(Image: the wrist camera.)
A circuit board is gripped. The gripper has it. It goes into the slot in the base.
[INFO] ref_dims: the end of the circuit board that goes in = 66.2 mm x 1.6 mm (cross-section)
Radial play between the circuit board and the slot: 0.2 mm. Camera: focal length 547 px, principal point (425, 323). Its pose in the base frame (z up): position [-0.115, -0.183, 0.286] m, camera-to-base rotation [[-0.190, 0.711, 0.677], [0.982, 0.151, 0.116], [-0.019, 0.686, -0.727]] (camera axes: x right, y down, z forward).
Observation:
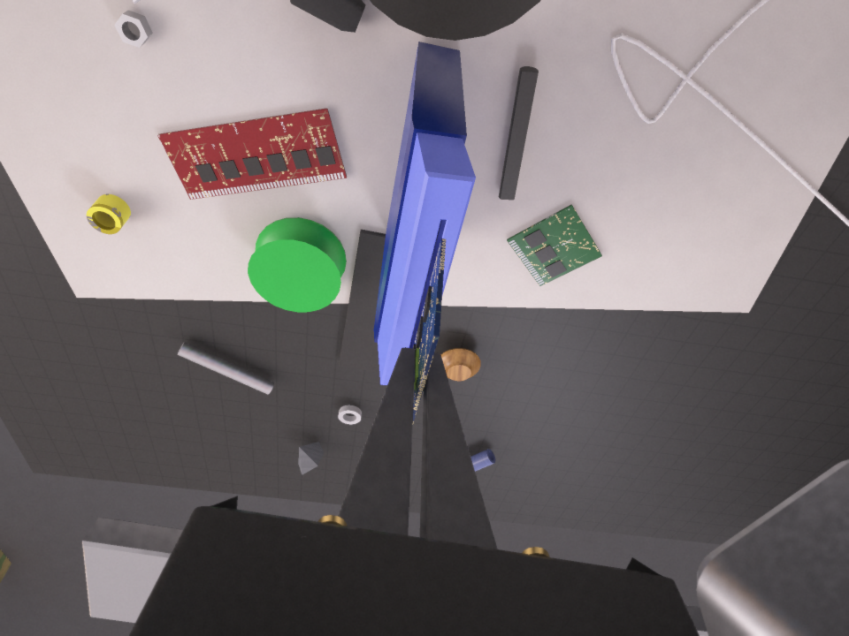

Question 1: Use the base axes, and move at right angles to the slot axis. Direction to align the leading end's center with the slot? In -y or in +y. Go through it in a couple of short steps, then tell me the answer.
Move right ≈ 1.4 mm, along [-0.31, 0.94, -0.13]
Move away from the camera ≈ 0.9 mm, along [0.95, 0.30, -0.04]
y: 1.4 × 0.94 + 0.9 × 0.3 = 1.6 mm
Answer: +y
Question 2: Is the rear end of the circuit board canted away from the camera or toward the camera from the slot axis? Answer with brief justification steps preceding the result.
If it were straight, the circuit board would be seen about 44° from end-on
It's seen about 42° from end-on
Its rear end leans 44 - 42 = 2° toward the camera, so its leading end points away from the camera
Answer: toward
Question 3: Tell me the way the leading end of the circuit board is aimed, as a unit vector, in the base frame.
[-0.01, 0.05, -1.00]
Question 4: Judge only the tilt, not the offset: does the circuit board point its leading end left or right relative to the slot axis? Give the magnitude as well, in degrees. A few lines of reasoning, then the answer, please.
Leading end at (424, 311)
30 mm back along its center line: (418, 372)
If it were straight, that would be at (434, 373)
The difference has a component of 15.7 px left
At about 3.04 px/mm, that's 15.7 / 3.04 = 5.2 mm
Its rear end leans asin(5.2 / 30) = 10° that way, so its leading end points right
Answer: right, 10°
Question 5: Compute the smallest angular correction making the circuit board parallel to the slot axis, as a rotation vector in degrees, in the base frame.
[-10, 0, 0]
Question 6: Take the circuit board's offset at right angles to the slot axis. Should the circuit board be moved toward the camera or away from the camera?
away from the camera
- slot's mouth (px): (425, 293)
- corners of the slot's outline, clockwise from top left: (440, 222), (446, 222), (413, 350), (408, 350)
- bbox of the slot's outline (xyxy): [408, 222, 446, 350]
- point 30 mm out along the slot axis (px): (435, 350)
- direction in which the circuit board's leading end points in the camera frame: [0.07, -0.68, 0.73]
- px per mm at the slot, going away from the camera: 1.9
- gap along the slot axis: 10.8 mm
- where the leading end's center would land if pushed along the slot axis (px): (421, 291)
